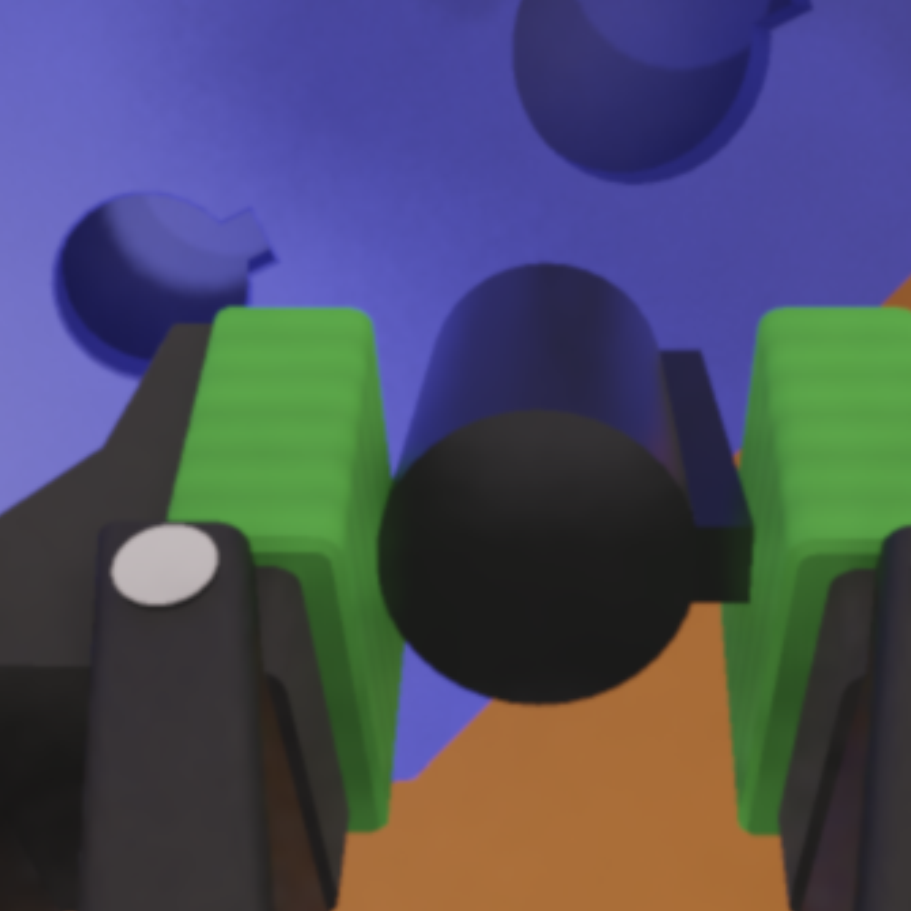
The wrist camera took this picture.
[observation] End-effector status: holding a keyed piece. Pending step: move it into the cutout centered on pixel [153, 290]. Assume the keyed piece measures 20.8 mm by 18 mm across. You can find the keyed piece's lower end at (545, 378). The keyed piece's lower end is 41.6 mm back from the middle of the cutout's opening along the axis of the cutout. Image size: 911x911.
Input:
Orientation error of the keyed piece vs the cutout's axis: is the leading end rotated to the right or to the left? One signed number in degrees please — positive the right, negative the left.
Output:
+11
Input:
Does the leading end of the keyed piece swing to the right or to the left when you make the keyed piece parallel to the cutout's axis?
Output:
left
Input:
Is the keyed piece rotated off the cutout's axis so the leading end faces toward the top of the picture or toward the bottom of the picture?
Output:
down
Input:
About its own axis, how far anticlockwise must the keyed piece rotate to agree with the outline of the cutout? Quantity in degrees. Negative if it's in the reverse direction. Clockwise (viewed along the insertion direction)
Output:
+24
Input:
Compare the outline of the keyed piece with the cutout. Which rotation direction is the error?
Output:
Clockwise
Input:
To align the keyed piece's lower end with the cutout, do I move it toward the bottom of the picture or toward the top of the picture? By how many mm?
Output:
down, 2.7 mm
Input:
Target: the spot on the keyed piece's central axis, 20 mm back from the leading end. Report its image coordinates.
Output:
(541, 469)
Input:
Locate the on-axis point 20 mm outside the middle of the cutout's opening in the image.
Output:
(140, 350)
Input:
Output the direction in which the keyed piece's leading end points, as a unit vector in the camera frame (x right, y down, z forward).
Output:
[0.02, -0.41, 0.91]
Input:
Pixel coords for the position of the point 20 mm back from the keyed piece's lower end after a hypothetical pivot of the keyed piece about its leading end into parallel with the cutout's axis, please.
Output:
(601, 476)
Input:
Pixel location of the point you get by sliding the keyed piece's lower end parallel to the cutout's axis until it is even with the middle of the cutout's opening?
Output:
(473, 249)
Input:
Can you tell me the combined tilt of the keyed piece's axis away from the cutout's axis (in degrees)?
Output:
11 degrees
